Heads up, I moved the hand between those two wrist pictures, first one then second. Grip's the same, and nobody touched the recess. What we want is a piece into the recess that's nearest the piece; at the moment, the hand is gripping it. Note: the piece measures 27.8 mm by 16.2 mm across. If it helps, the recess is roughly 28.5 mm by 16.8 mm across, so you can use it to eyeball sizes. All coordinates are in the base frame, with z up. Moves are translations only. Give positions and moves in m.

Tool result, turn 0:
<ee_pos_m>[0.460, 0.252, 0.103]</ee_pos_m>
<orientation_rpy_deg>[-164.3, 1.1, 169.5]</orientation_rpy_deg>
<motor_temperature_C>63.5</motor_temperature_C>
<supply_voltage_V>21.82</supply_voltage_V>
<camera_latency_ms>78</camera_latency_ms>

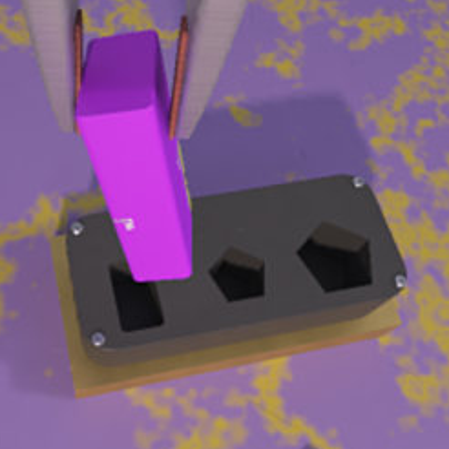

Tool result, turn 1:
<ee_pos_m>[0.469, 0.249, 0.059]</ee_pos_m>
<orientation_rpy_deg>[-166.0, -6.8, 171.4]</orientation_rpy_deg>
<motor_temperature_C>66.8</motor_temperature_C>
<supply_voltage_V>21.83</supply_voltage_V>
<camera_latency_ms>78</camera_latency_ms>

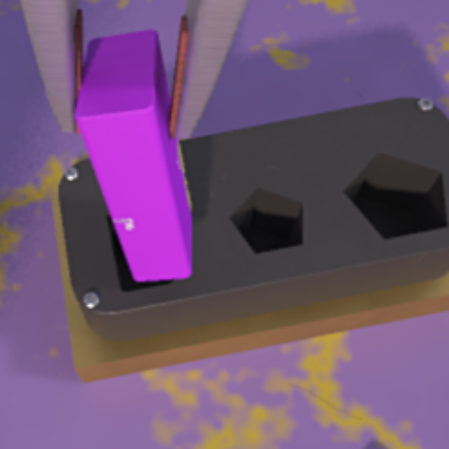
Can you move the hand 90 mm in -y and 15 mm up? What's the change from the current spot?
[0.000, -0.090, 0.015]
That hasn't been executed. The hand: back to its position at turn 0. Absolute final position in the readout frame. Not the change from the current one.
[0.460, 0.252, 0.103]
